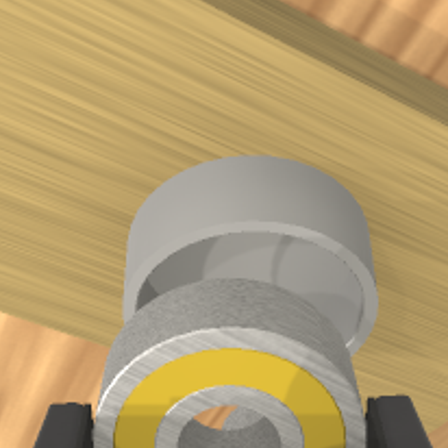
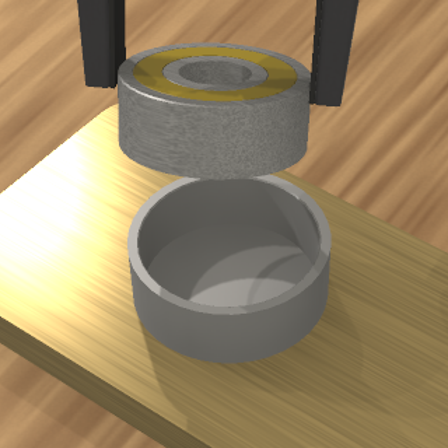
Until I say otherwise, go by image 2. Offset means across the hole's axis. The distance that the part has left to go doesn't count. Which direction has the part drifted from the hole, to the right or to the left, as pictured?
It has drifted to the left.

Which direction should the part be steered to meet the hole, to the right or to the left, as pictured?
It should be steered to the right.

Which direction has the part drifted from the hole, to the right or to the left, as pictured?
It has drifted to the left.

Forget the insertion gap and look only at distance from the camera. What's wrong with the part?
Too far from the camera.

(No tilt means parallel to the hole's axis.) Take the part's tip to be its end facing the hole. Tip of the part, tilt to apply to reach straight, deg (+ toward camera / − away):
-19°

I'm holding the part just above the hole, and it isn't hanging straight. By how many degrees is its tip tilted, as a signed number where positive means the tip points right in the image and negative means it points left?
-4°
